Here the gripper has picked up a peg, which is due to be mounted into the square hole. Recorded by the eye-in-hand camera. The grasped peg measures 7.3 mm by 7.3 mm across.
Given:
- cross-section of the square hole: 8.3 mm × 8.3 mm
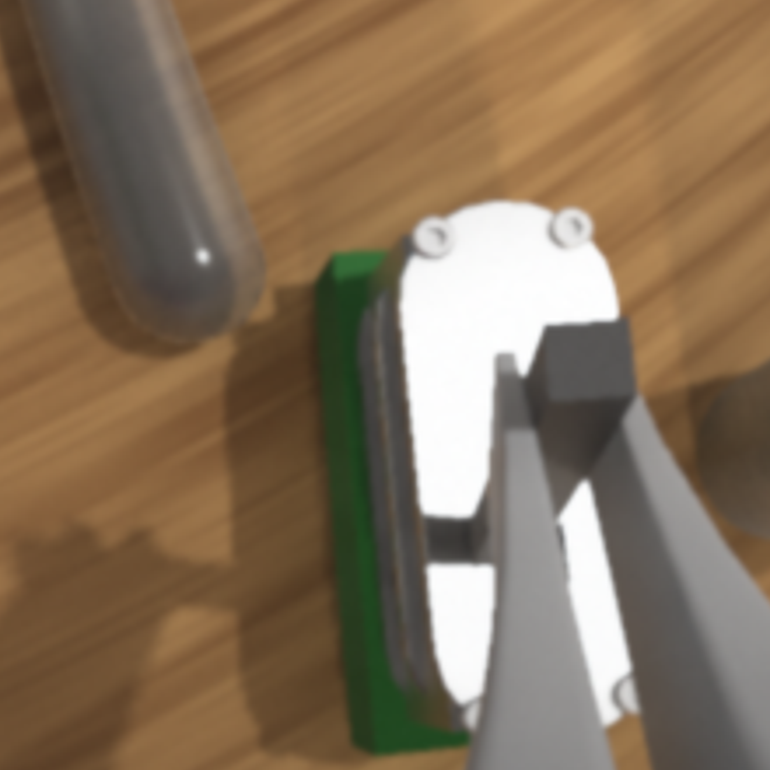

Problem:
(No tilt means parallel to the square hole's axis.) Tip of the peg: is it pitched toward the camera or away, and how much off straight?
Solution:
Away, 8°
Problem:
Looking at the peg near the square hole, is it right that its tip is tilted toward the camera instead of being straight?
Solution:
No
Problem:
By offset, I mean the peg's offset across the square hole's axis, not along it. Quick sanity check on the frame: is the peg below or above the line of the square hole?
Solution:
Above
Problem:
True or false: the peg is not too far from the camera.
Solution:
True
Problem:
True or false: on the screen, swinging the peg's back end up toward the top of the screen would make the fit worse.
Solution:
True
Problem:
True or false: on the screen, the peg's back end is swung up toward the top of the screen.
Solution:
True
